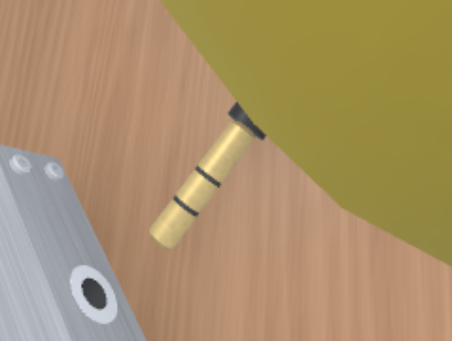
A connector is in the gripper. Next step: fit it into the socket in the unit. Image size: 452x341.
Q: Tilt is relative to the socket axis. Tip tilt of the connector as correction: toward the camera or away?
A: As correction, the tip should be tilted 9.8° away from the camera.

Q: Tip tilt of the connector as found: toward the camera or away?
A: As found, the tip is tilted 9.8° toward the camera.

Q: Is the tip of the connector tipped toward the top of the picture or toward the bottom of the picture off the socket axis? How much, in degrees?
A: 14.4° down

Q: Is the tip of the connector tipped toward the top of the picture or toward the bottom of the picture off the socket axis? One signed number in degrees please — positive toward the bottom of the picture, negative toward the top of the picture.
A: 14.4

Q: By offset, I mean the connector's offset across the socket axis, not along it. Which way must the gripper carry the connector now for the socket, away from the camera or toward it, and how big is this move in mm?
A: Toward the camera, 8 mm.

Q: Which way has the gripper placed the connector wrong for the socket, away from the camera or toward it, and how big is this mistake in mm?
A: Away from the camera, 8 mm.
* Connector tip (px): (158, 242)
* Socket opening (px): (94, 293)
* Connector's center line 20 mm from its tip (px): (216, 164)
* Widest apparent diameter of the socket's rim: 35 px
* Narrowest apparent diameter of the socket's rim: 20 px
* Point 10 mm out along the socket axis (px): (132, 262)
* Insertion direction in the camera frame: [-0.76, 0.64, 0.11]
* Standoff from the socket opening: 1.3 cm
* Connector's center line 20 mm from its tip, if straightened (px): (232, 182)
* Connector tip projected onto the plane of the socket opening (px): (111, 280)
